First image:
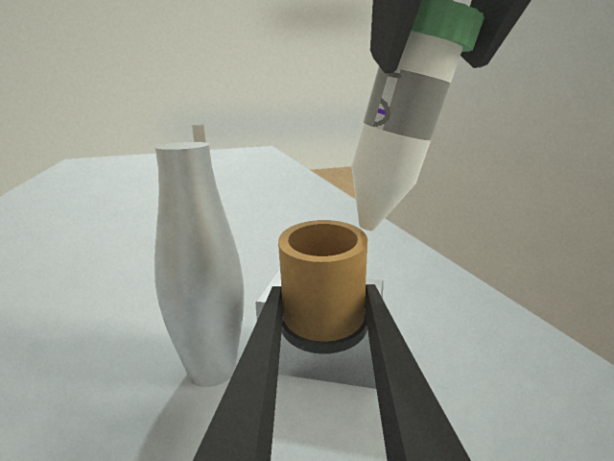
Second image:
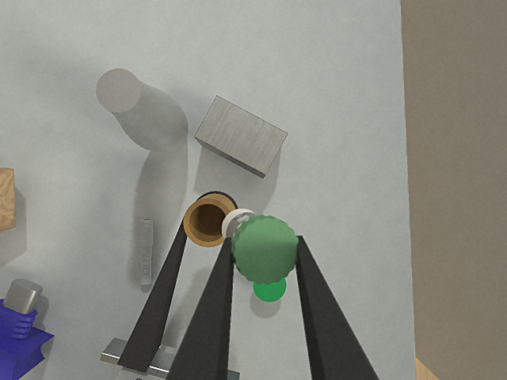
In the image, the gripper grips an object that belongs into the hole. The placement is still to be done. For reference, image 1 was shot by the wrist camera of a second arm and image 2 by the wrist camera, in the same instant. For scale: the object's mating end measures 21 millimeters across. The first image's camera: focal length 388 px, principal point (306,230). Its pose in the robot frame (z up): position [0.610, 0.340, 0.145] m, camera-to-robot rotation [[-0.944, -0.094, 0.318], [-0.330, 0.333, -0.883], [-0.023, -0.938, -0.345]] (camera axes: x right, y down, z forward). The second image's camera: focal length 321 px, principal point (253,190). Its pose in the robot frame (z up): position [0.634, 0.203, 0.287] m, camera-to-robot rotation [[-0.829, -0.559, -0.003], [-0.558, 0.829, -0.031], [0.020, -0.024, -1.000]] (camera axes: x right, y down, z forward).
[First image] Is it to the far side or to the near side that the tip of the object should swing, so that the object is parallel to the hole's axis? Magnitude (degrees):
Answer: far side, 6°
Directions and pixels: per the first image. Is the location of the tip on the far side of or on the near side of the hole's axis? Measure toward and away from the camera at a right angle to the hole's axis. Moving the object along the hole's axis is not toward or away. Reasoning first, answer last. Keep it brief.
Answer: The first image: tip at (366,227), hole at (322,238)
The second image: tip at (234,222), hole at (208,223)
Let g be the gap along the axis, d the offset away from the first image's camera, and s the offset to the right in the first image
s ≈ 14.4 mm
In the first image it looks 3.6 mm out along the axis: 0.88 g + 0.46 d - 0.03 s = 3.6
In the second image it looks -10.2 mm out along the axis: 0.24 g - 0.91 d - 0.34 s = -10.2
Solving: g = 1.3 mm, d = 6.2 mm
Final answer: far side
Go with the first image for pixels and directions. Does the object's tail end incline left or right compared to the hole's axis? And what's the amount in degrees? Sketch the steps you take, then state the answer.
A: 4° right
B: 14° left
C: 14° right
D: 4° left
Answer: Tip at (366,227)
50 mm back along its center line: (415,69)
If it were straight, that would be at (373,65)
The difference has a component of 44.4 px right
At about 3.61 px/mm, that's 44.4 / 3.61 = 12.3 mm
Its tail end leans asin(12.3 / 50) = 14° that way, so its tip points left
Final answer: C
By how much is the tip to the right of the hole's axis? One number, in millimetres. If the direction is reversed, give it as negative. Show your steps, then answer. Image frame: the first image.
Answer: Tip at (366,227), hole at (322,238)
Gap along the axis ≈ 1.3 mm
Pushed straight in, it lands at (366,230)
Its miss has a component of 43.7 px right
Scale that way ≈ 3.04 px/mm
Offset = 43.7 / 3.04 = 14.4 mm
Final answer: 14.4
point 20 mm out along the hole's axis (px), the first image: (321,180)
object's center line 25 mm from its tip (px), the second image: (244,230)
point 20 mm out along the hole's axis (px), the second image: (202,230)
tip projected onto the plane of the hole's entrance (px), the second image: (234,221)
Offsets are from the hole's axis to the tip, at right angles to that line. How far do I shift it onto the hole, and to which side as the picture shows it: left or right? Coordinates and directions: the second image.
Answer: 15.6 mm to the left
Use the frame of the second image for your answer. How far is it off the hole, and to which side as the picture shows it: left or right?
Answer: 15.6 mm to the right
